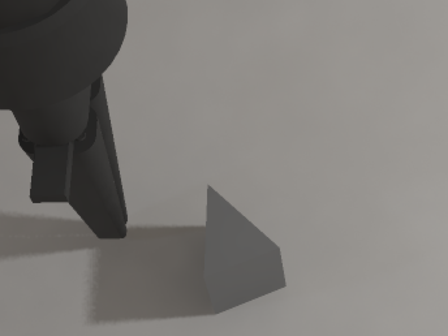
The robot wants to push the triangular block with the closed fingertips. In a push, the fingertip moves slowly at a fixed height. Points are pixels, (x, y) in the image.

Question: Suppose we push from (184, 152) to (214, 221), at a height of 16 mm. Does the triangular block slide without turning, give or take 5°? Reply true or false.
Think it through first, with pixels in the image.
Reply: In the image, it goes mostly down.
The center of mass is at (235, 256). Projected to the push's height, it's at (236, 261).
The push's line passes through the center of mass.
Pushing down, through the center of mass, slides it with almost no turn.
Answer: true
